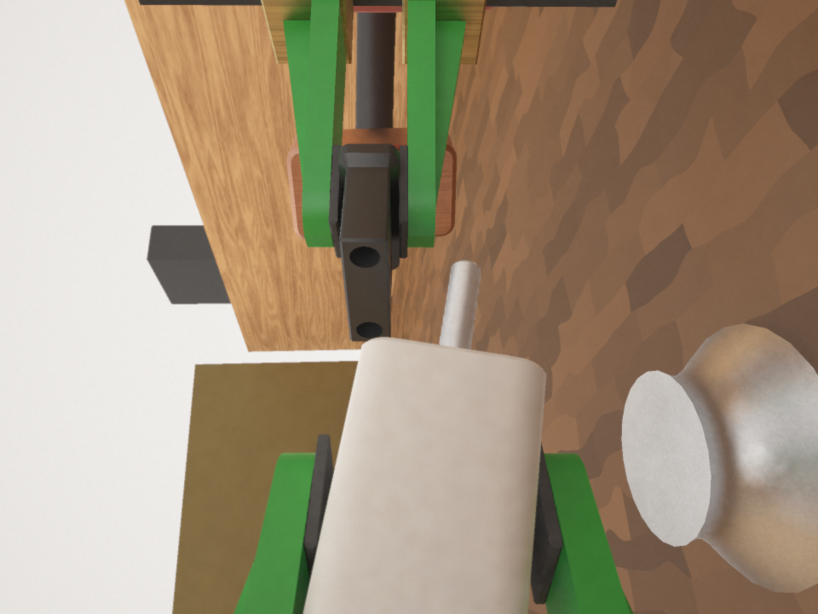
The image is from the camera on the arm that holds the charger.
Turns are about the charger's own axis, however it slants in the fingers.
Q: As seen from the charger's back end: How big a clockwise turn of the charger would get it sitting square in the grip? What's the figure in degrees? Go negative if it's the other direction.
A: 1

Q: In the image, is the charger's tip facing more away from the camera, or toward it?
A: Away
